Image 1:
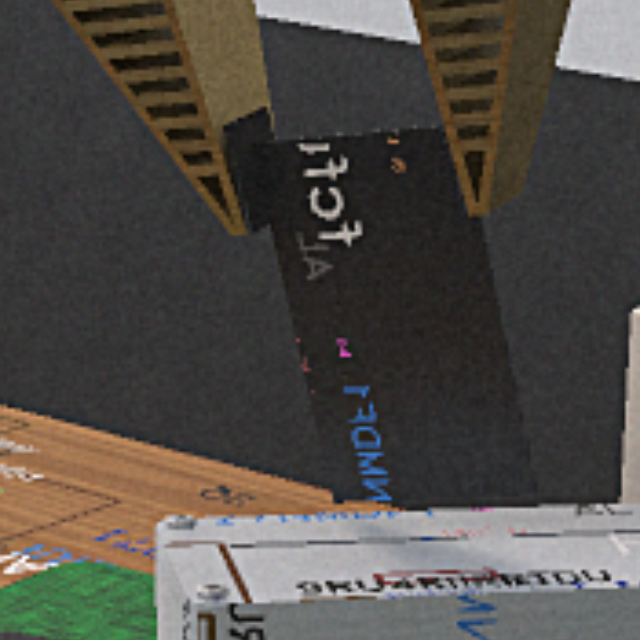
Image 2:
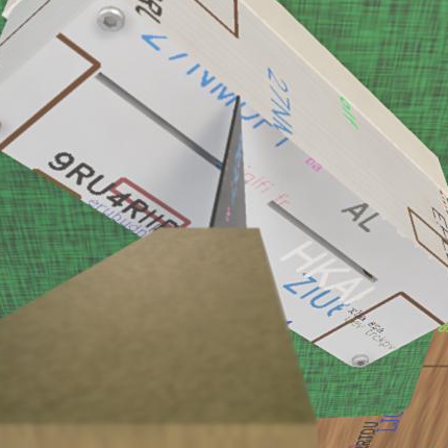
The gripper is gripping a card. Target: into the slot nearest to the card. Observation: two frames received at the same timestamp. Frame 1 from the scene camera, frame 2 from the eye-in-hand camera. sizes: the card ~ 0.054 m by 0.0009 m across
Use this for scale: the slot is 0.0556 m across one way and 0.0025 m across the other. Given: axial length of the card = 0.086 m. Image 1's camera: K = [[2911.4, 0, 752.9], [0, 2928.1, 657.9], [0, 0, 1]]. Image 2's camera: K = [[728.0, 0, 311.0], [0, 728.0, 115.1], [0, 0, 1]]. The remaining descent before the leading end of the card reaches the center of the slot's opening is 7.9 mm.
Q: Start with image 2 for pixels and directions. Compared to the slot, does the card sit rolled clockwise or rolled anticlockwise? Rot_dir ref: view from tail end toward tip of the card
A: Clockwise

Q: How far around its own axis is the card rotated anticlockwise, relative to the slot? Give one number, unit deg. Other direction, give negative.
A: -40

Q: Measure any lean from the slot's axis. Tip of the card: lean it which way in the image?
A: Left

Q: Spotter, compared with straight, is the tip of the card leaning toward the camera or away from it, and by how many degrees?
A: Away from the camera, 12°

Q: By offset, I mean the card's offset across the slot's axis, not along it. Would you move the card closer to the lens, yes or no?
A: Yes

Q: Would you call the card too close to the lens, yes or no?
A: No
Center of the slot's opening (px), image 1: (350, 541)
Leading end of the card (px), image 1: (434, 499)
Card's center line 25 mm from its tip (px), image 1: (412, 396)
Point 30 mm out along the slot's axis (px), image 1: (353, 415)
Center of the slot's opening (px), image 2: (176, 133)
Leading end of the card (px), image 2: (243, 181)
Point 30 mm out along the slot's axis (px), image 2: (171, 213)
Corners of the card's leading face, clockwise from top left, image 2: (237, 99), (240, 99), (248, 255), (245, 255)
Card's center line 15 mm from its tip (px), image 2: (238, 212)
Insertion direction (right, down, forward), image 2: [-0.10, -0.63, 0.77]
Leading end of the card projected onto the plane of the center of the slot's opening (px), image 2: (242, 162)
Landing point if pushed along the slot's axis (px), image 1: (433, 531)
